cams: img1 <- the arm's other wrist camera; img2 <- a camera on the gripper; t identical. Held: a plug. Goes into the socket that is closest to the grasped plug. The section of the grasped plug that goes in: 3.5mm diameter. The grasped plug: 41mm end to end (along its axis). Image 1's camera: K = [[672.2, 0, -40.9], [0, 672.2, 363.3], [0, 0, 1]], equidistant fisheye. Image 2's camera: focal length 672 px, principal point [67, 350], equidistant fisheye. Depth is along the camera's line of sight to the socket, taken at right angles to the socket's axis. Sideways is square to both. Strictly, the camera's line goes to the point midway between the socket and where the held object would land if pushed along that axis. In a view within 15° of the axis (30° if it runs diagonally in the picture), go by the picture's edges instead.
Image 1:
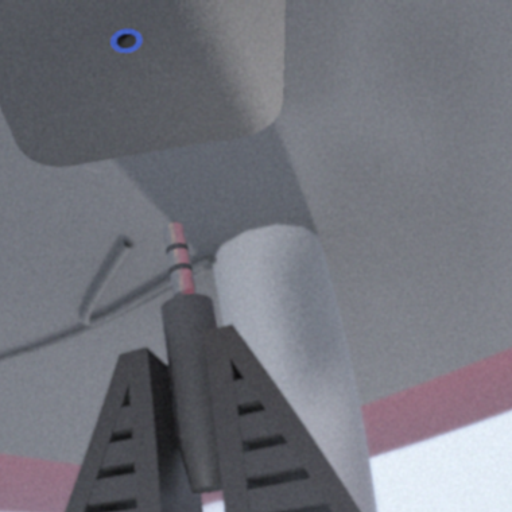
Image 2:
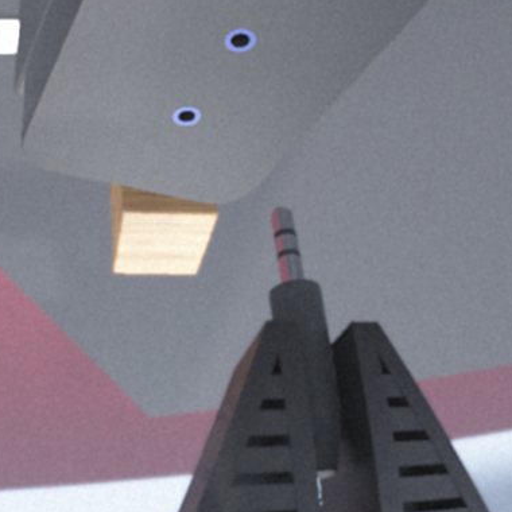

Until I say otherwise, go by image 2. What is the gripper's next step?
Shift the plug 2.1 mm away from the viewer. Then push it straight in.
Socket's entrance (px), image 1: [126, 40]
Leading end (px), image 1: [172, 226]
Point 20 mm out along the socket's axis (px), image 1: [144, 115]
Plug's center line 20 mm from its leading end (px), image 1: [192, 344]
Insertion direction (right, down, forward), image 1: [0.00, -0.92, 0.38]
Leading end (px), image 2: [280, 211]
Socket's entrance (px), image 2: [240, 40]
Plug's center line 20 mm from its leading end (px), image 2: [300, 329]
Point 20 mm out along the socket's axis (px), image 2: [258, 115]
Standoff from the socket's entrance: 42.0 mm
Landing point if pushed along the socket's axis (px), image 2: [240, 32]
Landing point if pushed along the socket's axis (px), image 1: [132, 47]
